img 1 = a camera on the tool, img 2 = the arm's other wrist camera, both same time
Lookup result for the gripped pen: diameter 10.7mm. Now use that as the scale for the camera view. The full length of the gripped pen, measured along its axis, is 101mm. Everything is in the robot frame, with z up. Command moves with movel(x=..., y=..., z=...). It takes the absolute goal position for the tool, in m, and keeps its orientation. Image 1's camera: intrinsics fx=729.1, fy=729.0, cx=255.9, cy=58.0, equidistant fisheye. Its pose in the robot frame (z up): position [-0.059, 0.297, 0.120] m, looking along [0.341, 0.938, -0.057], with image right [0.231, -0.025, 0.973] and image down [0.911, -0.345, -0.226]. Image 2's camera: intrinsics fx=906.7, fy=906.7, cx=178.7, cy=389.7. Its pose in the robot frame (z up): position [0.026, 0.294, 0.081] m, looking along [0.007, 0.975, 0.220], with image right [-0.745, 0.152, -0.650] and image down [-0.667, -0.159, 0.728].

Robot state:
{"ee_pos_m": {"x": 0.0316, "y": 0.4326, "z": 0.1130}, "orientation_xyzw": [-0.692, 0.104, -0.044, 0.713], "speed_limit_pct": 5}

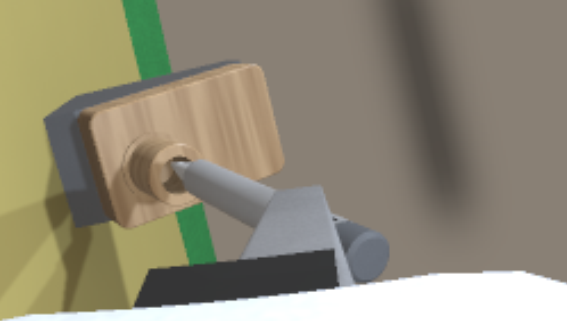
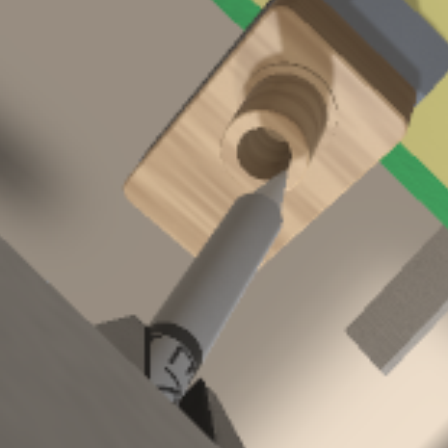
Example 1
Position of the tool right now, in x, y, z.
{"x": 0.0316, "y": 0.4326, "z": 0.1130}
